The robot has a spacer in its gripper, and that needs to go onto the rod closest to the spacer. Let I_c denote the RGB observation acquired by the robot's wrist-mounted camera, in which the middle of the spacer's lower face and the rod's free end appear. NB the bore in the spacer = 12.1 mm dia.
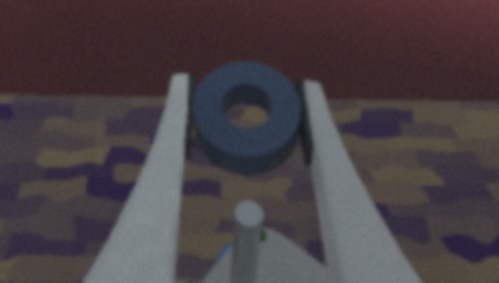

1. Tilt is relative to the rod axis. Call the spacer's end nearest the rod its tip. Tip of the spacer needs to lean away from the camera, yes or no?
No
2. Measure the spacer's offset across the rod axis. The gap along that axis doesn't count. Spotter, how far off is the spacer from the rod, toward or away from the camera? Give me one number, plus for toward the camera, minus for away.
+2.2 mm
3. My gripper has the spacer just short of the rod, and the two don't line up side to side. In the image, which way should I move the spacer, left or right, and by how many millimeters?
Right, 2.5 mm
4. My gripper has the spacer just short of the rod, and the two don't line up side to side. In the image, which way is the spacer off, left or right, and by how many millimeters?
Left, 2.5 mm
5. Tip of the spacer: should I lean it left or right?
Left.
